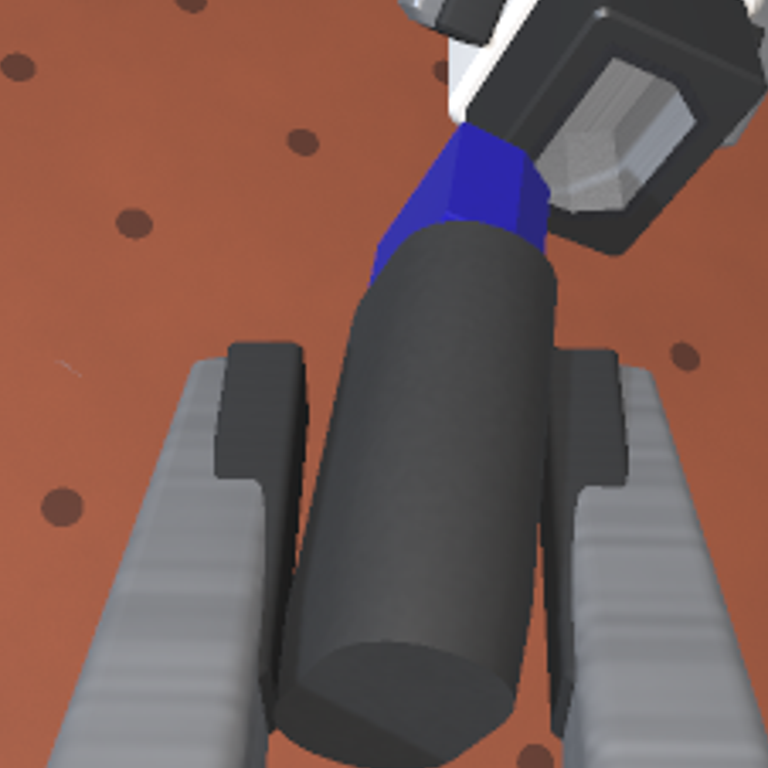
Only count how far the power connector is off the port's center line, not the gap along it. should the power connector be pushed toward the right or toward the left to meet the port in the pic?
toward the right

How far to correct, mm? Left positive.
-11.4 mm

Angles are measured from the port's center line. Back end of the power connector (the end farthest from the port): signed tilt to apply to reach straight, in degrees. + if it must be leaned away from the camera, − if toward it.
2°

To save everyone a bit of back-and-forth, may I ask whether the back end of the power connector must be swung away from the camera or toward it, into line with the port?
Away

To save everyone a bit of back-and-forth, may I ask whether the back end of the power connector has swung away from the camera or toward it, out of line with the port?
Toward

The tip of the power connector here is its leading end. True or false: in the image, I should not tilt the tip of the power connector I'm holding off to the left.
False

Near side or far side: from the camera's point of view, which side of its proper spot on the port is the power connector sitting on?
Near side

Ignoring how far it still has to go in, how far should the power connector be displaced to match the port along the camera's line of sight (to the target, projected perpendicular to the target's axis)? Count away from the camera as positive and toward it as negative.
+1.4 mm
